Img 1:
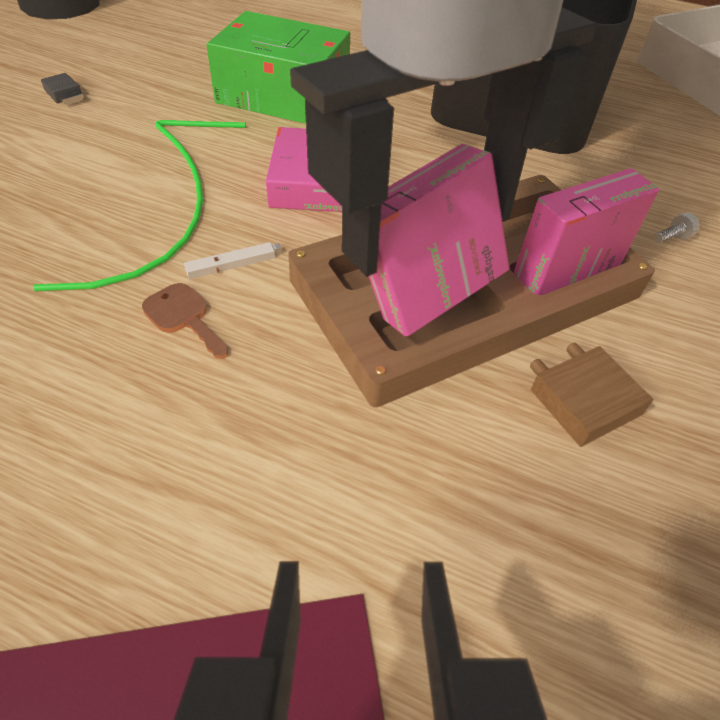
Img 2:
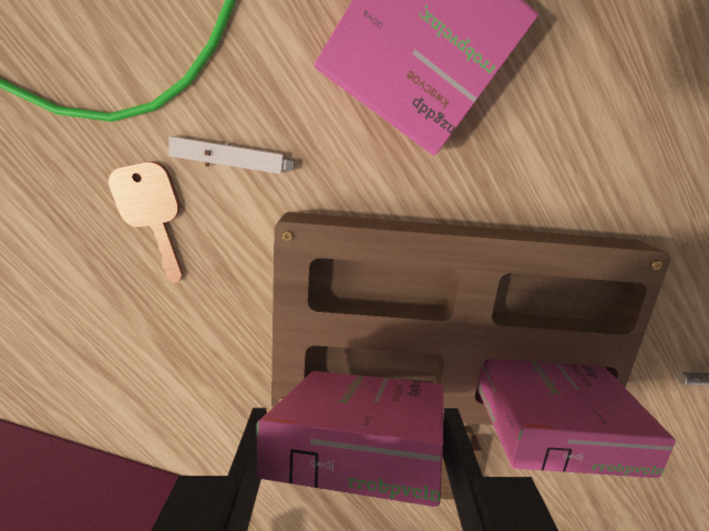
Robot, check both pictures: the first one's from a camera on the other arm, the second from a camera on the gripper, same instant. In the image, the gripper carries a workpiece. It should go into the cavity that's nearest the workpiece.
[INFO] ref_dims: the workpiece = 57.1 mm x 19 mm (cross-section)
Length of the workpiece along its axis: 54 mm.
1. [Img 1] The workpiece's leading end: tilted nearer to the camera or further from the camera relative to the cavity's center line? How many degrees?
Nearer, 3°
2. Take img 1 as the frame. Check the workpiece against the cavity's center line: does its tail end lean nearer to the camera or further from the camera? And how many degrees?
Further, 3°
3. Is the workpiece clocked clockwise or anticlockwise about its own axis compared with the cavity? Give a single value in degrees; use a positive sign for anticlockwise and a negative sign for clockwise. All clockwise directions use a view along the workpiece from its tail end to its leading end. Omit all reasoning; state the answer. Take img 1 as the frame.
+5
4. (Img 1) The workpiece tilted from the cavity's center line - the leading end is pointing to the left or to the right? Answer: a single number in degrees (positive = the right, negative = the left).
+21
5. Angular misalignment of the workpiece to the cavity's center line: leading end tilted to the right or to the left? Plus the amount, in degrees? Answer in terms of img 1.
Right, 21°
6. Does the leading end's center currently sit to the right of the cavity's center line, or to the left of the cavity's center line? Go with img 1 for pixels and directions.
Right
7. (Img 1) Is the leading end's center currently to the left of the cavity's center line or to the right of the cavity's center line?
Right
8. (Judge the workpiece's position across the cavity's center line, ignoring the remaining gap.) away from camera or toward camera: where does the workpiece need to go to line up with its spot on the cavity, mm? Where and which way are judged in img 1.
away from camera, 2.0 mm
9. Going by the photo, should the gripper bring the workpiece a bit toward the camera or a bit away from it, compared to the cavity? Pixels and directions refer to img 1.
A bit away from the camera, 2.0 mm.
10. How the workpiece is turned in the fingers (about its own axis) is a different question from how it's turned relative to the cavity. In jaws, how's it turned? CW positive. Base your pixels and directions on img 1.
+2°
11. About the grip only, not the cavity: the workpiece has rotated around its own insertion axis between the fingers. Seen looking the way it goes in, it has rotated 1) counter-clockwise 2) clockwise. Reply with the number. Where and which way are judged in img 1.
2
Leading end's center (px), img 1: (446, 293)
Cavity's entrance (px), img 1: (437, 312)
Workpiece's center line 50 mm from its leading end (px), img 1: (421, 192)
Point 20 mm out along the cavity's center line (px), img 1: (444, 280)
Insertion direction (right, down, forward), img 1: [-0.05, 0.63, 0.78]
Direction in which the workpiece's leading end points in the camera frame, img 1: [0.29, 0.70, 0.65]
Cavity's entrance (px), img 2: (373, 373)
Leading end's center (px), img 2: (374, 398)
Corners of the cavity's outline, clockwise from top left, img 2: (305, 344), (445, 355), (437, 400), (303, 391)
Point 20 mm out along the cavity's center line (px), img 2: (375, 401)
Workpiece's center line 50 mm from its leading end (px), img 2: (347, 455)
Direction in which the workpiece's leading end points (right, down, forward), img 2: [0.21, -0.04, 0.98]
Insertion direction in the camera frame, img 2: [0.01, -0.34, 0.94]
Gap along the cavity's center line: 14.3 mm
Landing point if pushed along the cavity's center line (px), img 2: (373, 378)
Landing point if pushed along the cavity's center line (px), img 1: (441, 316)
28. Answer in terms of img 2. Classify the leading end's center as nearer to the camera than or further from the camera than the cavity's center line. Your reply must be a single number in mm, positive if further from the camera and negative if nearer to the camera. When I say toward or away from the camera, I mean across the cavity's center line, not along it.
+2.9
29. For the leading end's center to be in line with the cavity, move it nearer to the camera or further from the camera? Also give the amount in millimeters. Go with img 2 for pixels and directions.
Nearer, 2.9 mm
